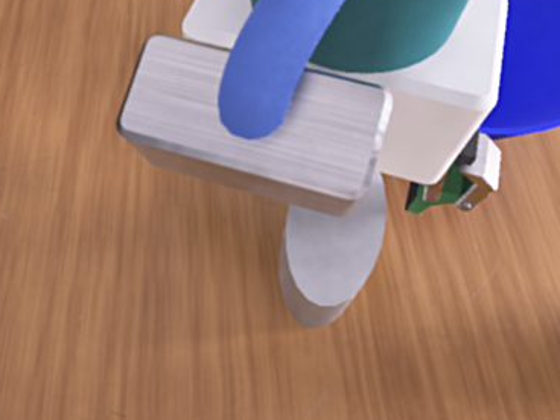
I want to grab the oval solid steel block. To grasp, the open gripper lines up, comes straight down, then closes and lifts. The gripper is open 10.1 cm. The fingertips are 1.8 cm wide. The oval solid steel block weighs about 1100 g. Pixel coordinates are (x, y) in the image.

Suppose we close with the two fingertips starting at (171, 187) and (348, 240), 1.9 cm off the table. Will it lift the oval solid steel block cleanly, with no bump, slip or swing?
No.
